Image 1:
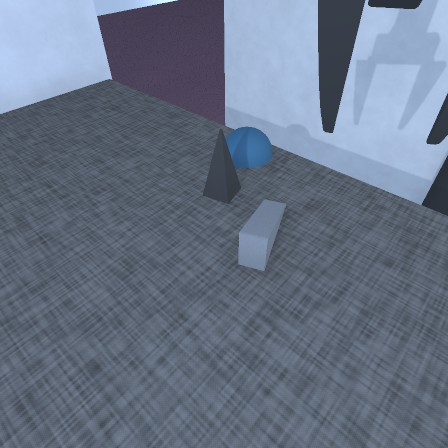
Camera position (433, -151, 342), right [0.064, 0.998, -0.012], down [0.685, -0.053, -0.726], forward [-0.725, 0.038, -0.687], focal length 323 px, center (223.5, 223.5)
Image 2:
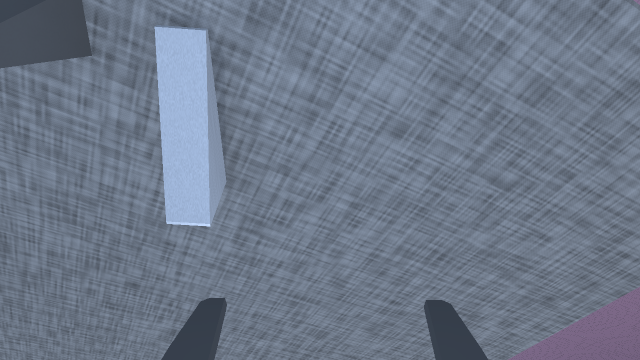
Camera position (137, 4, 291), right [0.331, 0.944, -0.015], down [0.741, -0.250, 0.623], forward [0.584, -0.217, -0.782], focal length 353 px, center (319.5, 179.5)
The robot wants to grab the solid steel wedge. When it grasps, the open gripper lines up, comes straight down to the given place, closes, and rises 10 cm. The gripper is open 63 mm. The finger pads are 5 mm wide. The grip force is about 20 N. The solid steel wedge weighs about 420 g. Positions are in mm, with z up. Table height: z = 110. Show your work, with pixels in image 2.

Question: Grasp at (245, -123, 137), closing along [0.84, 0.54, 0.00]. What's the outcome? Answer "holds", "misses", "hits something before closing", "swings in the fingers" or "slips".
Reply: Open fingertips: (132, 181) and (230, 229)
Their height above the table: 27 mm
Way in: clear.
The fingers overlap it by 14 mm from their tips.
They meet a corner or a slope.
That's too steep for friction to hold.
Answer: slips
